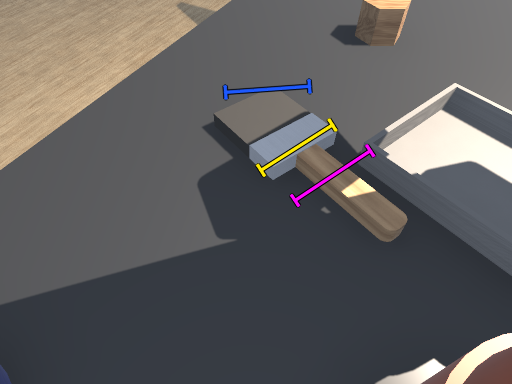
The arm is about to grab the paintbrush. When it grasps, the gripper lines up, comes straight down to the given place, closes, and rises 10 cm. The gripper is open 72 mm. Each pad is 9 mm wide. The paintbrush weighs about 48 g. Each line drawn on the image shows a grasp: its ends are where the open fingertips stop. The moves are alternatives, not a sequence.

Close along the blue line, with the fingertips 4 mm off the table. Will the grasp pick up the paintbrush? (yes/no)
no

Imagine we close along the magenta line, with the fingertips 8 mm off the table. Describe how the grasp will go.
A finger hits the tray on the way in.
